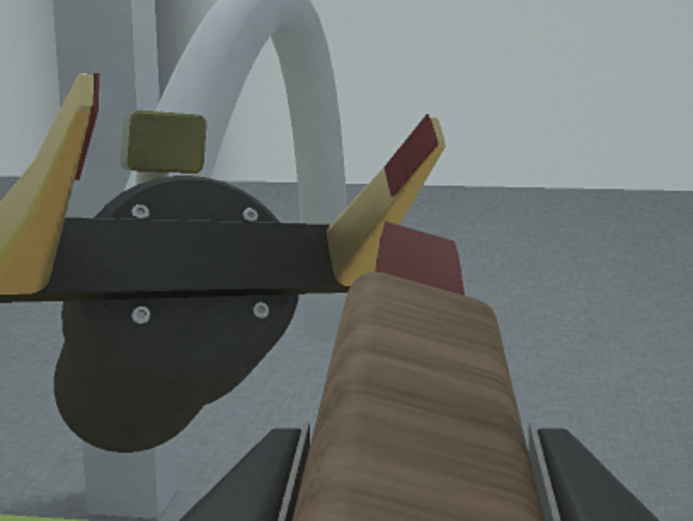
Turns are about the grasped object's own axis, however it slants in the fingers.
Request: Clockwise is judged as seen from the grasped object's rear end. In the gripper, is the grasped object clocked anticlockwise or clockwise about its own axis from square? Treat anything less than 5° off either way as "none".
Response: Clockwise

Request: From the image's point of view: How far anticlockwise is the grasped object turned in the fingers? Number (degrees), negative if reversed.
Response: -16.8

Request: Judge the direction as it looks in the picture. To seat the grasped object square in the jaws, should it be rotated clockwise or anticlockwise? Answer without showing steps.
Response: Anticlockwise
